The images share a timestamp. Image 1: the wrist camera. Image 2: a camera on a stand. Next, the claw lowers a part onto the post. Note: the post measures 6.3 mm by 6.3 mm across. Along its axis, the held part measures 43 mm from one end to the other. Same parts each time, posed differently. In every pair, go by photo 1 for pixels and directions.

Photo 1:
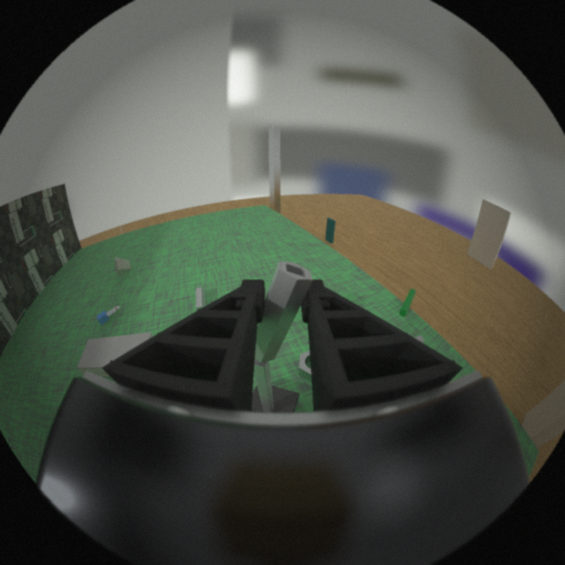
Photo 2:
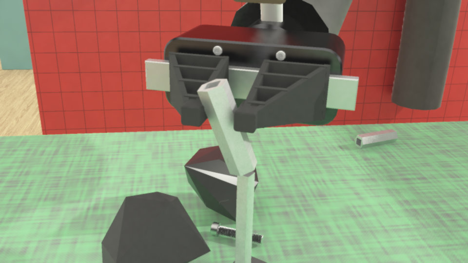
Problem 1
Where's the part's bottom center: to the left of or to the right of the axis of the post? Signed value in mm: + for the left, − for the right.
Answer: -1
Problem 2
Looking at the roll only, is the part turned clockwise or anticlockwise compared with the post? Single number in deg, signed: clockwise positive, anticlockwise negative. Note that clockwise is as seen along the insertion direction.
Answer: -18.3
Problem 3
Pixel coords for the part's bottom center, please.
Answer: [261, 351]
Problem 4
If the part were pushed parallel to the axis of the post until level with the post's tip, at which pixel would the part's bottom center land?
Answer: [262, 355]

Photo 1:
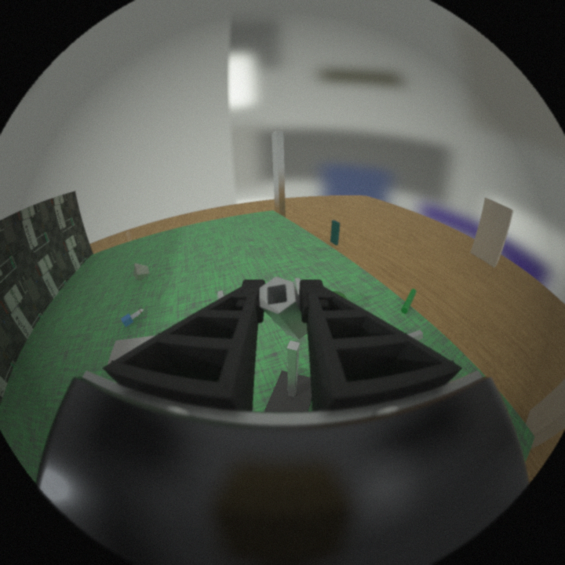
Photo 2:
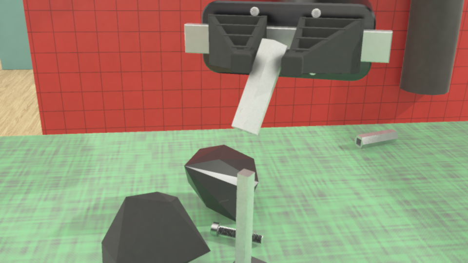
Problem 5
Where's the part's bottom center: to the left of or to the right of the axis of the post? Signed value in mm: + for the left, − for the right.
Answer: -2
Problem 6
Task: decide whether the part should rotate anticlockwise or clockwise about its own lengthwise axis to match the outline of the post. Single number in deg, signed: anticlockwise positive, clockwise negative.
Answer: -19.0
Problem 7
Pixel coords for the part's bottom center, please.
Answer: [297, 327]
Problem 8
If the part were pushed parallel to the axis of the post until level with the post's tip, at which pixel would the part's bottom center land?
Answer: [297, 349]

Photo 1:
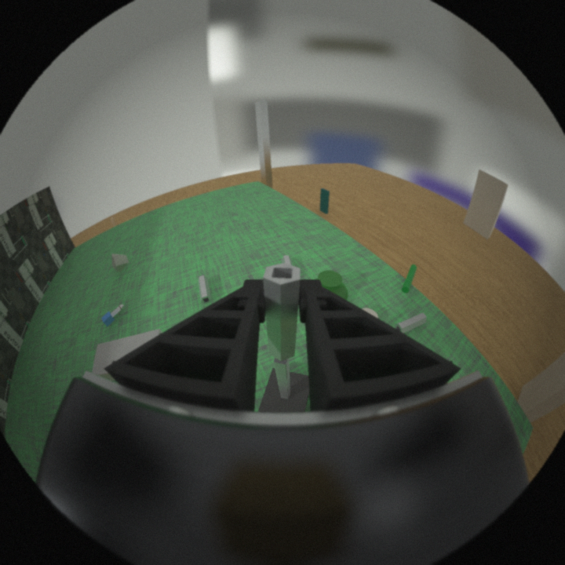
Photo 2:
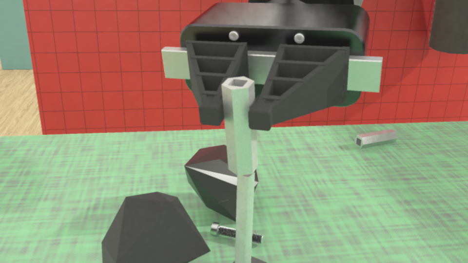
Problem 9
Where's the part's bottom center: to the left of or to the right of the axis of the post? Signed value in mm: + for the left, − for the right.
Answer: -1
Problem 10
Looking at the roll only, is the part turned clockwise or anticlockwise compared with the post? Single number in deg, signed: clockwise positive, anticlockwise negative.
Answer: -10.1
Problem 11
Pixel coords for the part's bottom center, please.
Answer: [282, 349]
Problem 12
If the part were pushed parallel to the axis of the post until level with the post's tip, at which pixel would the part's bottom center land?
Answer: [282, 353]

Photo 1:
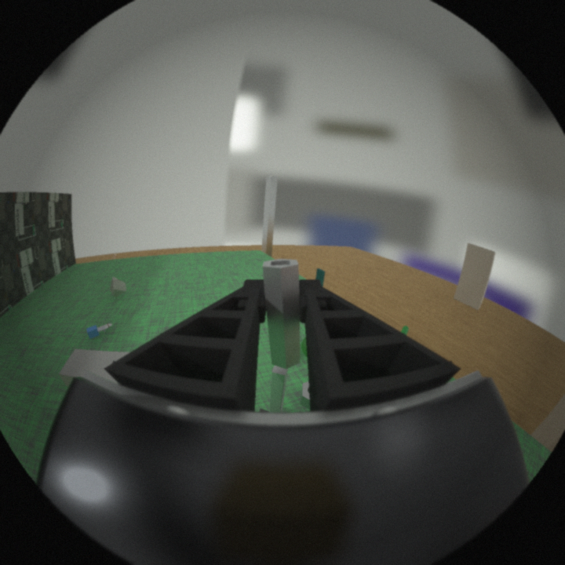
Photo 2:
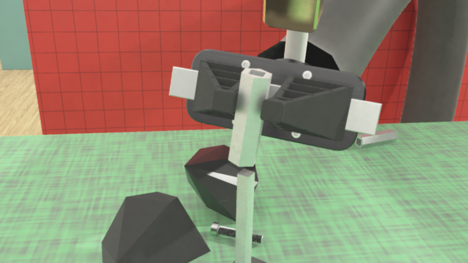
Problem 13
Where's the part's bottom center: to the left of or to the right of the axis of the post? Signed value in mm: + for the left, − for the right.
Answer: -2
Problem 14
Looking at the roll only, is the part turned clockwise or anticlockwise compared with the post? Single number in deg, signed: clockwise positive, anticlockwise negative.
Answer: -17.8
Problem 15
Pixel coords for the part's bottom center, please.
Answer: [285, 359]
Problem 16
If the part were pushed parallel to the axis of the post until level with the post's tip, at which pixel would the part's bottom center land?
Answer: [284, 369]

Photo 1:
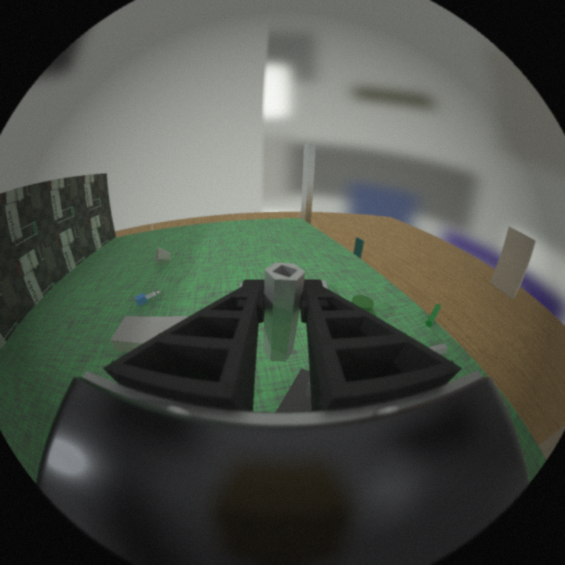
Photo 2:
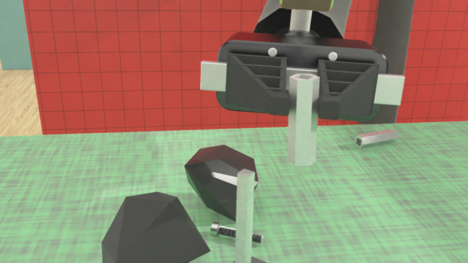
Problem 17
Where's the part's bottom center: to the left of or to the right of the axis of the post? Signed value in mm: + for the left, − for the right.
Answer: 23
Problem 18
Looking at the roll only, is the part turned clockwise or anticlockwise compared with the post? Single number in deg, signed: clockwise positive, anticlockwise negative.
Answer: 2.6
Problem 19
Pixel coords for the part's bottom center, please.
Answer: [278, 351]
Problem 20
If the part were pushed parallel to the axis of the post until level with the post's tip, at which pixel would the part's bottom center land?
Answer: [278, 352]
